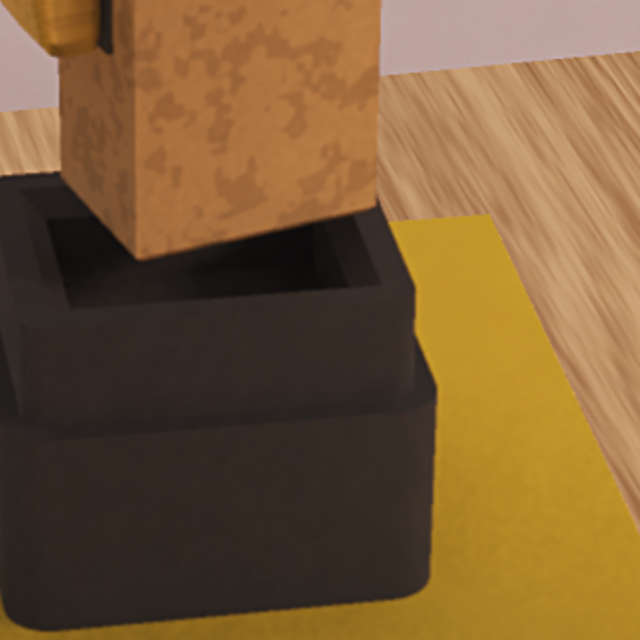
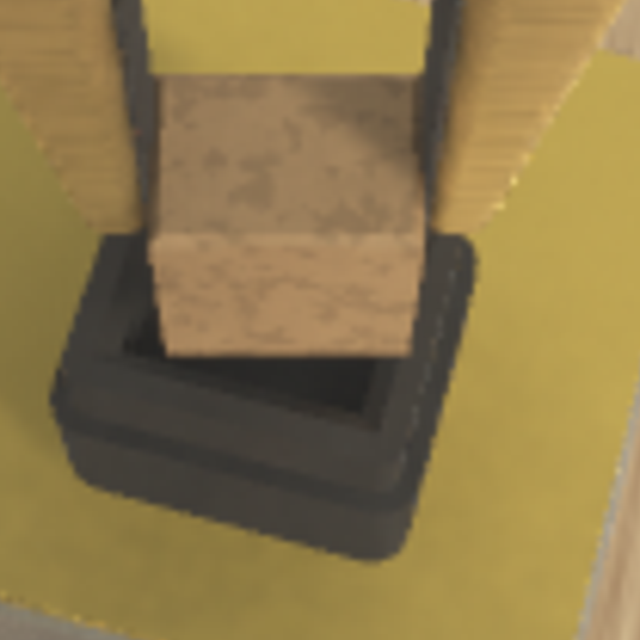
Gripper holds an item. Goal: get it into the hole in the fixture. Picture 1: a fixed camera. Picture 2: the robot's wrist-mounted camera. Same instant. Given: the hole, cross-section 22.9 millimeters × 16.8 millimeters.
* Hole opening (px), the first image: [196, 236]
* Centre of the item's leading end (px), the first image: [217, 198]
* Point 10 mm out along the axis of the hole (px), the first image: [196, 127]
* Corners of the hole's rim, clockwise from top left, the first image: [44, 198], [314, 178], [353, 275], [72, 297]
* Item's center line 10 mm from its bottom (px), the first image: [217, 88]
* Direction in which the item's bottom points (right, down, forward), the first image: [-0.03, 0.83, 0.56]
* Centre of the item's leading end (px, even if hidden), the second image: [287, 277]
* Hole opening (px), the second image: [265, 292]
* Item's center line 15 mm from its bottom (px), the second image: [287, 208]
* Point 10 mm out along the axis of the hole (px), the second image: [264, 248]
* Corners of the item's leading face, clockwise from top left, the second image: [178, 208], [395, 208], [398, 348], [175, 348]
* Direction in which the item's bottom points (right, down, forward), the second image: [0.00, 0.27, 0.96]
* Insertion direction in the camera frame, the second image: [0.00, 0.27, 0.96]
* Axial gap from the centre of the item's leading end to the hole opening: 2.9 mm
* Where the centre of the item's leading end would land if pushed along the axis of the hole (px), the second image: [287, 289]
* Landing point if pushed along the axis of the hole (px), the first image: [217, 230]
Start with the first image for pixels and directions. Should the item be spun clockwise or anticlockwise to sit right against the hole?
clockwise
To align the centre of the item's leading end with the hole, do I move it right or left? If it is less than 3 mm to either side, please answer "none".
none
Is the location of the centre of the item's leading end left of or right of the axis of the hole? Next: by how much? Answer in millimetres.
1.7 mm right
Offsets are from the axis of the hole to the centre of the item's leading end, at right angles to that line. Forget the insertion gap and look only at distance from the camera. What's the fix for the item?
Move it toward the camera.
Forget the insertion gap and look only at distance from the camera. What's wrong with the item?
Too far from the camera.
